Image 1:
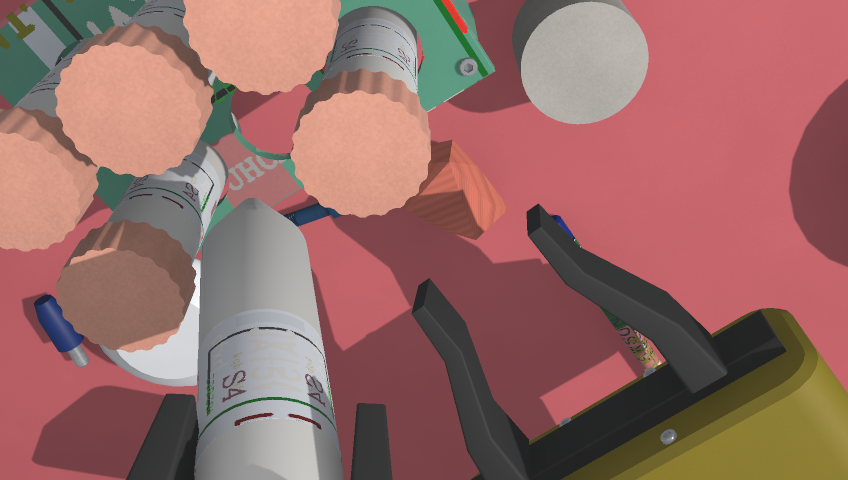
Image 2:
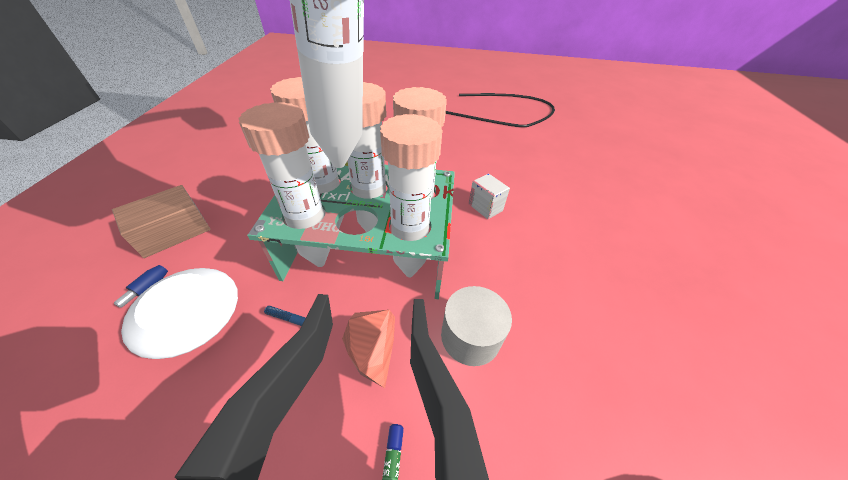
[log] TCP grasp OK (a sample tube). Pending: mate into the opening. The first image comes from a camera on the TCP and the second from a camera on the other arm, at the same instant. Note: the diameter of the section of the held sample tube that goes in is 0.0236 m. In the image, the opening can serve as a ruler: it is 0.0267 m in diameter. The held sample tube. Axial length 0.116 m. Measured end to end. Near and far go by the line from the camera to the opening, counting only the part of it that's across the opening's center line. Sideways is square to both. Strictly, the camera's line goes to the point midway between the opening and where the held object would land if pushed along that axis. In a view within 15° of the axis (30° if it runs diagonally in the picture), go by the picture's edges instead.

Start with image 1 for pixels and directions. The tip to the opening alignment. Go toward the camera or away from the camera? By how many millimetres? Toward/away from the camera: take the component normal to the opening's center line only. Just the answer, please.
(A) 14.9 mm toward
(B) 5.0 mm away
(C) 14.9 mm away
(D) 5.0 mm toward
D
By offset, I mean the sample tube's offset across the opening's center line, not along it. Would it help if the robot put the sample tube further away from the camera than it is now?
No
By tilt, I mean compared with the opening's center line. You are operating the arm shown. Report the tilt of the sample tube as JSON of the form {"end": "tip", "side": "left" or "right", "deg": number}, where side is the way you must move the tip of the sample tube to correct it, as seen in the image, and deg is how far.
{"end": "tip", "side": "right", "deg": 11}
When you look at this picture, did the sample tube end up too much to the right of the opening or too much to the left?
right
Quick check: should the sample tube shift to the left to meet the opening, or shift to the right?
It should shift to the left.
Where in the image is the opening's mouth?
(275, 117)
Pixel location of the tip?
(251, 208)
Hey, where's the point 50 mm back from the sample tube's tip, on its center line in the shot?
(260, 334)
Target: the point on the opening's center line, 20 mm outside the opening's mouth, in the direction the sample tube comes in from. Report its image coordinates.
(265, 147)
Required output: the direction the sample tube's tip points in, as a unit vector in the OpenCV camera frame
[-0.20, -0.53, 0.83]
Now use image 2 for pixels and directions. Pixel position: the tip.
(338, 164)
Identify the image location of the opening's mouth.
(356, 219)
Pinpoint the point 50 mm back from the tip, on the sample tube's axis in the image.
(332, 67)
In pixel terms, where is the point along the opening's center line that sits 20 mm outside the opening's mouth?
(352, 194)
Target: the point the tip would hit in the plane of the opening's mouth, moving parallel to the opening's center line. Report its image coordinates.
(350, 223)
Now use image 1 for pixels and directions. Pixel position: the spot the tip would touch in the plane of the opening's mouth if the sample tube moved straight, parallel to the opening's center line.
(276, 134)
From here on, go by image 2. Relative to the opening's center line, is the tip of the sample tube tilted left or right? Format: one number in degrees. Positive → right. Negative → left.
-5
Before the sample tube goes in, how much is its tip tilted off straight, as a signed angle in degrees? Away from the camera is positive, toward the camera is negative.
+10°
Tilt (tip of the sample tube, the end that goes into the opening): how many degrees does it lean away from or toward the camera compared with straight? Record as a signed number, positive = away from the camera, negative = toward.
10°
